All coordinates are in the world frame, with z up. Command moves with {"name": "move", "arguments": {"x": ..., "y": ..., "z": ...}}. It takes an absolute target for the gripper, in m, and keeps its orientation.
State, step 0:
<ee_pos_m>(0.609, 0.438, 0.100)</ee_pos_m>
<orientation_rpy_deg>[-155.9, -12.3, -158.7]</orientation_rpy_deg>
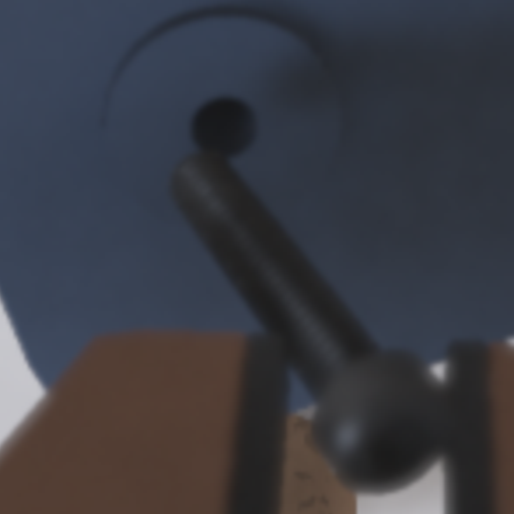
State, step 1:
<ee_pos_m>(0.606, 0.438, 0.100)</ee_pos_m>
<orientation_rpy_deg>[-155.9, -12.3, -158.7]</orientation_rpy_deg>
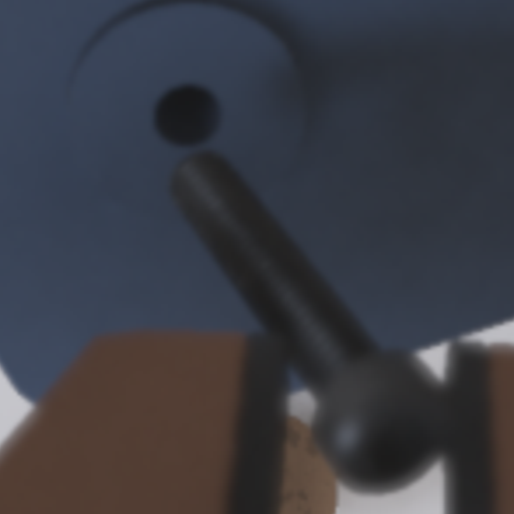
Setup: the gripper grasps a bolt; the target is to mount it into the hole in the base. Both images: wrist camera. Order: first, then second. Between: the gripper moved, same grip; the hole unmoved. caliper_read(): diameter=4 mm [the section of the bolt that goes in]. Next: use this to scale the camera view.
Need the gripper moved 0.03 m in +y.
{"name": "move", "arguments": {"x": 0.606, "y": 0.468, "z": 0.100}}
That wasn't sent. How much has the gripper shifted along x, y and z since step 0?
(-0.003, 0.000, 0.000)
